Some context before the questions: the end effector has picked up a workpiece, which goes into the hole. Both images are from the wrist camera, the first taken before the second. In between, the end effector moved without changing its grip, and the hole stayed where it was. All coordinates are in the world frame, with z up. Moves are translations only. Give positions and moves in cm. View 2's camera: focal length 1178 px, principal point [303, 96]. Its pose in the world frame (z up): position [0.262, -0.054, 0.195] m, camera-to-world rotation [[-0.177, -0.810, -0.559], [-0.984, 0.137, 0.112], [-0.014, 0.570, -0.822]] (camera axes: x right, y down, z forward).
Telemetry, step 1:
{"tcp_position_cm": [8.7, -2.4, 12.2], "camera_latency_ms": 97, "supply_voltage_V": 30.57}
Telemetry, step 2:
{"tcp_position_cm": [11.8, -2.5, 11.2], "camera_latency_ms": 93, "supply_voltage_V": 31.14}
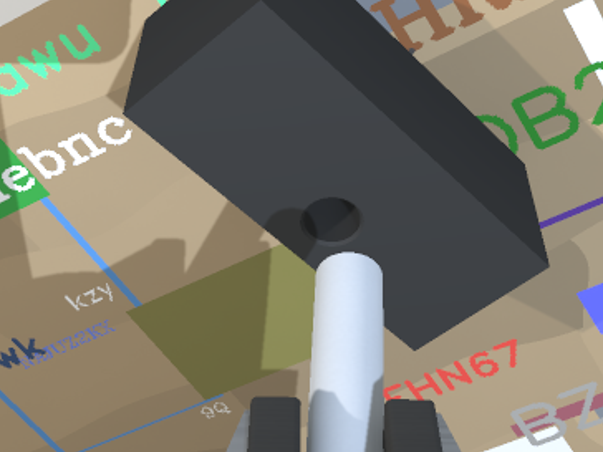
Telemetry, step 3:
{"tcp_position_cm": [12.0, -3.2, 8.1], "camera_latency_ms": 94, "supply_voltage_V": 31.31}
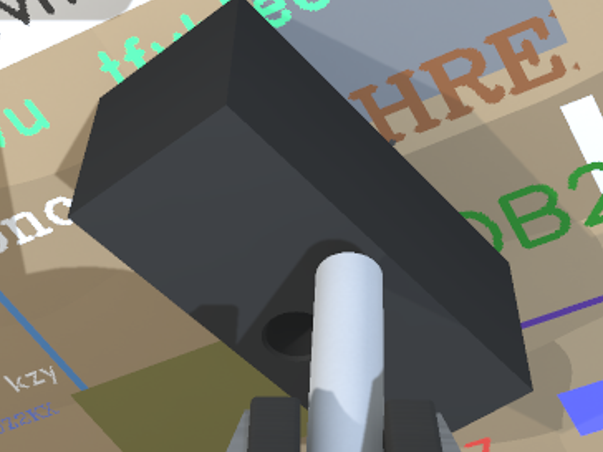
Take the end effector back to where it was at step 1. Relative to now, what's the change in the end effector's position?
[-3.3, 0.8, 4.1]
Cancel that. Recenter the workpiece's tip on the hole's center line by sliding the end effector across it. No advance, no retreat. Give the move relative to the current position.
[-2.2, 1.3, 0.0]
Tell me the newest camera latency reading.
94 ms
